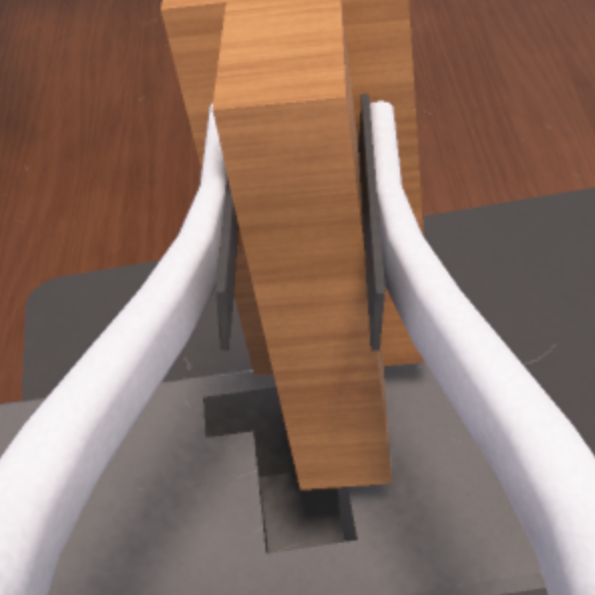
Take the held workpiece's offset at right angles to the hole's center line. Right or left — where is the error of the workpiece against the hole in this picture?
Right
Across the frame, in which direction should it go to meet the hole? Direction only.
left
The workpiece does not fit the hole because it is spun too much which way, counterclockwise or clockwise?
clockwise
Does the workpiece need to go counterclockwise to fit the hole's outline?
Yes
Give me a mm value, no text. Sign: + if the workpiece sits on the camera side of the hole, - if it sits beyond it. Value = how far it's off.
-4.6
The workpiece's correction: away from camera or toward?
Toward the camera.
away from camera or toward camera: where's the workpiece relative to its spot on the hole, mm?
away from camera, 4.6 mm
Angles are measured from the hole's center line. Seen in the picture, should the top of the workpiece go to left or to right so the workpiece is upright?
right
